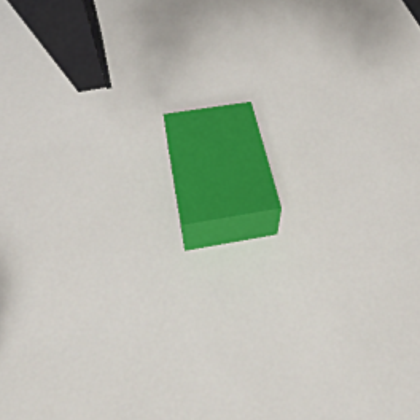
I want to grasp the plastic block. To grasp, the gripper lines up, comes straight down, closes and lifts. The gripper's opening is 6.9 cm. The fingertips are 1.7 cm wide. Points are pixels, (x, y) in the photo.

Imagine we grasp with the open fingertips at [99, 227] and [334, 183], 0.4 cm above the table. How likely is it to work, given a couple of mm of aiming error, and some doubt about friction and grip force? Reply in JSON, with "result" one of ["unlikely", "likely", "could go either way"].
{"result": "likely"}
